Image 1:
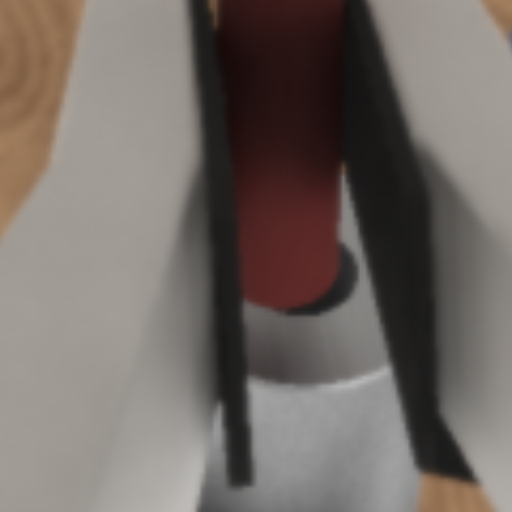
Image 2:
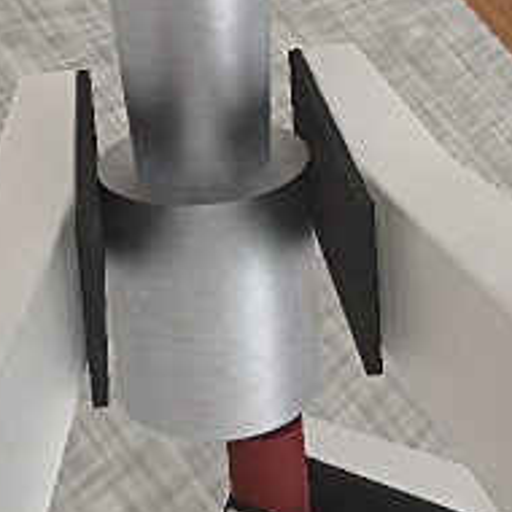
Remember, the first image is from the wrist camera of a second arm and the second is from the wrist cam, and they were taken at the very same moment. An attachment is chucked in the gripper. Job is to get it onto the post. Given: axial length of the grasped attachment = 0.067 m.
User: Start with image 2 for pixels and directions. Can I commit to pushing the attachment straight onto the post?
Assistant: No. Tilt the attachment's back end 2.9° to the near side, pivoting on its leading end. Shift the attachment 0.38 cm right and 0.07 cm to the far side. Then slide it straight on.
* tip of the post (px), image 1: (279, 261)
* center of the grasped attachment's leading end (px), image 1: (298, 270)
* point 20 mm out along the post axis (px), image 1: (278, 469)
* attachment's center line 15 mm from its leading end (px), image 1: (285, 424)
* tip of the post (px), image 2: (262, 415)
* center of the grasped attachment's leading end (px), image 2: (219, 381)
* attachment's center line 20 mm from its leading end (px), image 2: (204, 185)
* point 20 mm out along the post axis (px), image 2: (245, 229)
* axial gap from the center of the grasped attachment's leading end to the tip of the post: 0.47 cm
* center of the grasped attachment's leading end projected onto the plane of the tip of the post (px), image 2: (224, 423)
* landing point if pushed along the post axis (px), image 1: (299, 219)
